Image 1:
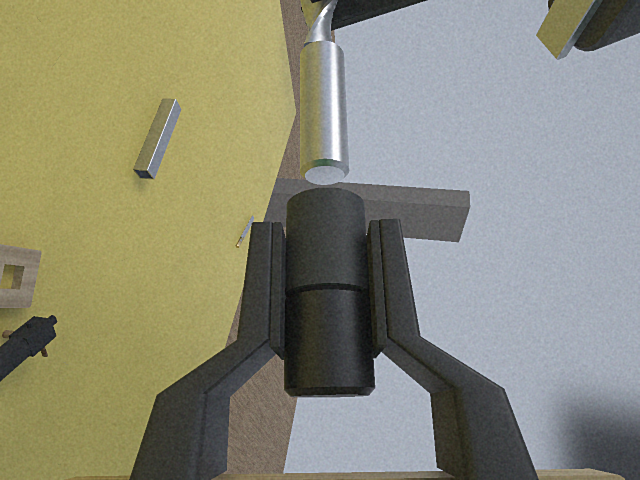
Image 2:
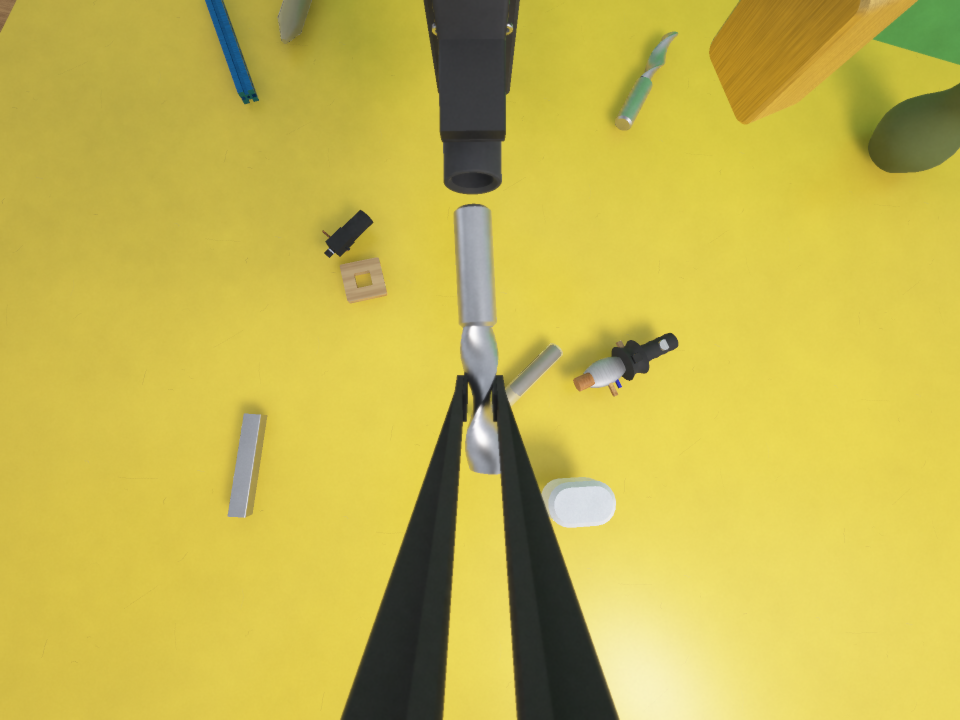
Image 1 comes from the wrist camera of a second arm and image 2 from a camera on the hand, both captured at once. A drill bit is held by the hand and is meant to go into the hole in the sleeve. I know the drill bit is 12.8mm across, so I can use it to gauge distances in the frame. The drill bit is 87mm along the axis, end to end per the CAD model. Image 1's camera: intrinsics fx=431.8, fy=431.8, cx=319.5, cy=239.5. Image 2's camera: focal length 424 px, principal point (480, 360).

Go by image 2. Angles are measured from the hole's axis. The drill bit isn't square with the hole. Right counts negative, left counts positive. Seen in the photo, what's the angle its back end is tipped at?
-2.0°
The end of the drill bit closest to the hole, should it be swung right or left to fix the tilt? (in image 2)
It should be swung right.
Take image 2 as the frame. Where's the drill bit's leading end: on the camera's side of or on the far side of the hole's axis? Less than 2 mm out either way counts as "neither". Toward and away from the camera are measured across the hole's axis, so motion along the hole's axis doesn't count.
neither
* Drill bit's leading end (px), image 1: (324, 175)
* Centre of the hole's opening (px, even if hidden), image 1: (325, 205)
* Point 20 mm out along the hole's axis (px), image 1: (323, 137)
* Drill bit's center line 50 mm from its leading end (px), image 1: (321, 25)
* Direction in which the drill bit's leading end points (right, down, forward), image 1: [0.02, 0.94, -0.34]
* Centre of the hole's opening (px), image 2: (472, 183)
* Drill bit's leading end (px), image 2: (472, 209)
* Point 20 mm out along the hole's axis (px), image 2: (473, 243)
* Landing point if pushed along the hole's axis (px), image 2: (471, 183)
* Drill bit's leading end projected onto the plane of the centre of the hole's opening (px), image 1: (325, 205)
